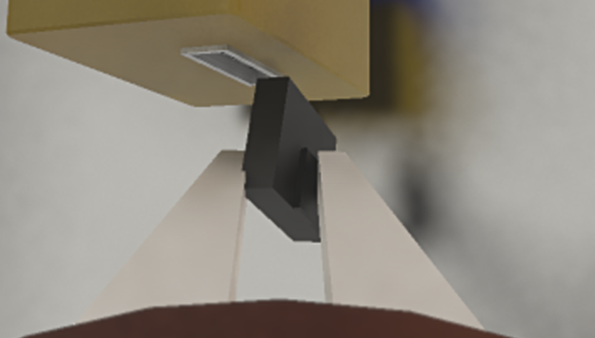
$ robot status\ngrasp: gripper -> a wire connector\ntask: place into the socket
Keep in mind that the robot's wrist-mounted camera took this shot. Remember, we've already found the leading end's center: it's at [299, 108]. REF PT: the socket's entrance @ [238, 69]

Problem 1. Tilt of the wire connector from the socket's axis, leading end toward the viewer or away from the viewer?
away

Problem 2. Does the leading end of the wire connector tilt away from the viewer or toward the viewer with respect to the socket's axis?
away

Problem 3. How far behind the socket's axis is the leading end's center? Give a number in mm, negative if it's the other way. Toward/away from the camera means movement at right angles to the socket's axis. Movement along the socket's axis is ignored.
2.2

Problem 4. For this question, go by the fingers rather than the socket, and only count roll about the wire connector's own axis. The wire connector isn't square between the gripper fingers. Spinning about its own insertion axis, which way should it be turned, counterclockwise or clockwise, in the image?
clockwise

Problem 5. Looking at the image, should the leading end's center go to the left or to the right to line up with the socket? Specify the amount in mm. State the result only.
12.3 mm left
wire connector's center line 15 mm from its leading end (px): [289, 178]
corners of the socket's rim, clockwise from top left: [189, 54], [223, 52], [282, 82], [251, 84]
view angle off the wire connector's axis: 65 degrees
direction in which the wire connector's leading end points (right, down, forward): [0.13, -0.89, 0.44]
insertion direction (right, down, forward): [0.01, -0.98, 0.21]
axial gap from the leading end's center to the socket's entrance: 7.4 mm
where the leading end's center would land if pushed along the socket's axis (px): [299, 73]
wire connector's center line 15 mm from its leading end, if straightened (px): [298, 183]
